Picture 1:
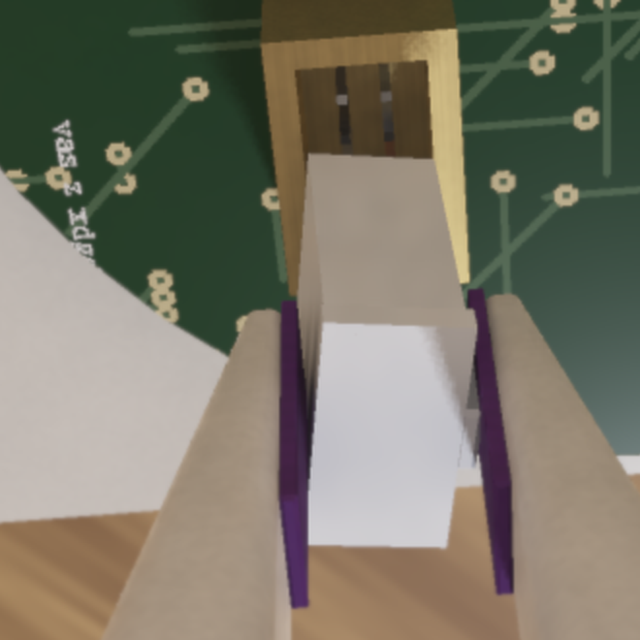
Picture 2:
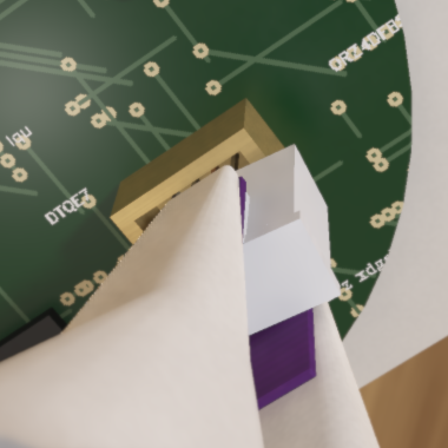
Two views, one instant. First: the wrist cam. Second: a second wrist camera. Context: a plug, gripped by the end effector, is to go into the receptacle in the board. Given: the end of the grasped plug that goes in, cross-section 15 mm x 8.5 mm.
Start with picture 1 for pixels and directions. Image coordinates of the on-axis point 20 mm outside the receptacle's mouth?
(379, 325)

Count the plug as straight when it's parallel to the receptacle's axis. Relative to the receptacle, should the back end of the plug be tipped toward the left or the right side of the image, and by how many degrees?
Toward the left side, 2 degrees

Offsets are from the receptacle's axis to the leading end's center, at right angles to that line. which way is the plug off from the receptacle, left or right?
left

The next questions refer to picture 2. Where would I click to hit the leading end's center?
(252, 201)

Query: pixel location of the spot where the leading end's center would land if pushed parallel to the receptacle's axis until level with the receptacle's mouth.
(252, 195)

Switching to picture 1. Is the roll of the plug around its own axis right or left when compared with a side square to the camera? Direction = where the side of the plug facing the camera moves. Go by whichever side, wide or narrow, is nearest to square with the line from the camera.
right

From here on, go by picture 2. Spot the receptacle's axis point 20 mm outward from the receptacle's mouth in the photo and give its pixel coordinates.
(197, 302)

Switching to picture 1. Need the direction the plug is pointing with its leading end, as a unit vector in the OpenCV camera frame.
[-0.09, -0.60, 0.79]

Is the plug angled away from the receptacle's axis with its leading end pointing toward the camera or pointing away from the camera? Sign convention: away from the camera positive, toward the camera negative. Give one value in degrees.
-1

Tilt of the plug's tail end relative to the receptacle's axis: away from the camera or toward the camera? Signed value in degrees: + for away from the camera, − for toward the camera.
+1

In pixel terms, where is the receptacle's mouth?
(369, 168)

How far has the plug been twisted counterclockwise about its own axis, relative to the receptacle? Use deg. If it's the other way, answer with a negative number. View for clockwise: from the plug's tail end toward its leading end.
-9

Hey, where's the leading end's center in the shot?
(362, 250)

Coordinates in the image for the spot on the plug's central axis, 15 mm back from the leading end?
(378, 373)

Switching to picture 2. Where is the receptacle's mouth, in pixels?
(209, 214)

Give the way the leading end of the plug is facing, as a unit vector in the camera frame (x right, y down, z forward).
[0.00, -0.30, 0.96]

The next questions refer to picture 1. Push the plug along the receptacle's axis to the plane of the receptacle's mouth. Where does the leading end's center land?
(361, 239)

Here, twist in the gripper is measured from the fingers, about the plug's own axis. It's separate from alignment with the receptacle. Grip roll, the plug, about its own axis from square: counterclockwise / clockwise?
clockwise

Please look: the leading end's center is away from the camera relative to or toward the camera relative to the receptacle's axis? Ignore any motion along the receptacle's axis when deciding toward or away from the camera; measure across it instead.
away

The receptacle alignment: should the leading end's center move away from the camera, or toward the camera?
toward
